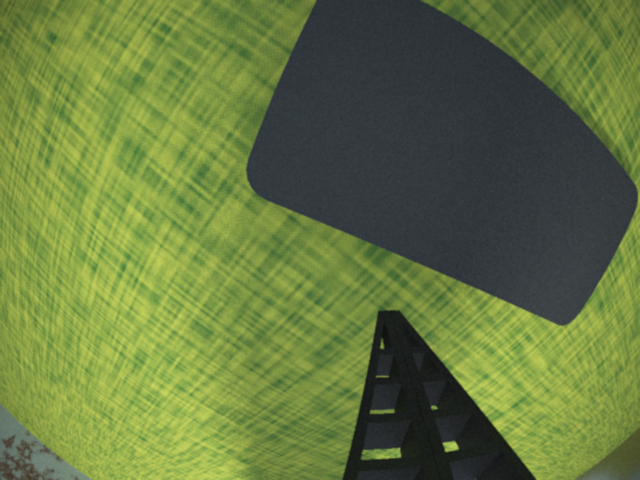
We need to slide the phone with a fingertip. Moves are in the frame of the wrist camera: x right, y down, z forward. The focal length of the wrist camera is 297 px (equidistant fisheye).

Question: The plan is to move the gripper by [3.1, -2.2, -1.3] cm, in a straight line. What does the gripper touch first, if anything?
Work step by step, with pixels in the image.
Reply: Path of the gripper's tip: [387, 317] to [479, 259]
Height above the table: 0.4 cm to 0.7 cm
After 2.4 cm, a finger hits the phone at [459, 280].
Answer: The phone

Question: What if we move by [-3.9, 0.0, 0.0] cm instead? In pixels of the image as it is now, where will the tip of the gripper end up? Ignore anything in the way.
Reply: [284, 318]

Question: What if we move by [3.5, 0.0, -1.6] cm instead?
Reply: [489, 321]
